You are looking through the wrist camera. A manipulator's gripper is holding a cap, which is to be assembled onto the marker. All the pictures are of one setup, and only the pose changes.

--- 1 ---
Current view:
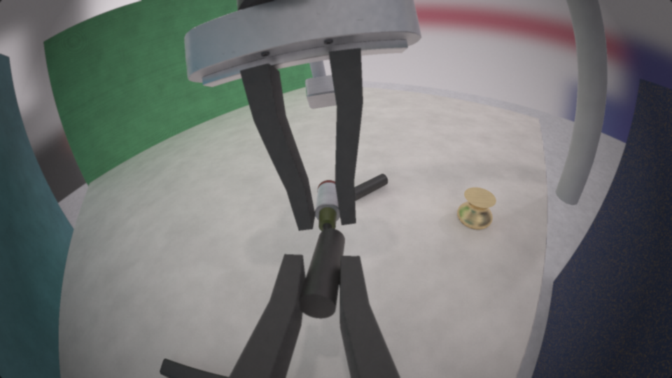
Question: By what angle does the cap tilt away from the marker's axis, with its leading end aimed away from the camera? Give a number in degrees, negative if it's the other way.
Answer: 10
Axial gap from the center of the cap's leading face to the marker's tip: 3.4 mm

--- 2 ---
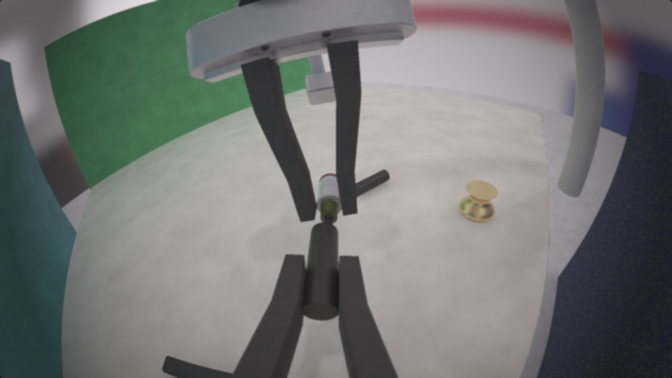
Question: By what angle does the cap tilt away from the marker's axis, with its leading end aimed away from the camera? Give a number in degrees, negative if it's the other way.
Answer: 0
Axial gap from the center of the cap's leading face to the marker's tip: 6.2 mm

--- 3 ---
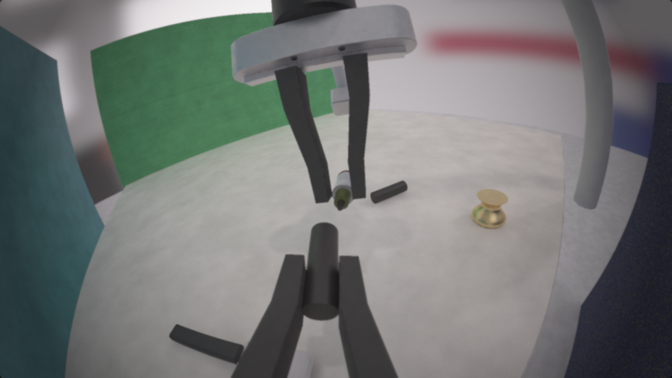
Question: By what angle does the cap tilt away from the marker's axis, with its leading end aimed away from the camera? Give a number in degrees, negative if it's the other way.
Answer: -5
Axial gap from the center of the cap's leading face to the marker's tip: 30.9 mm
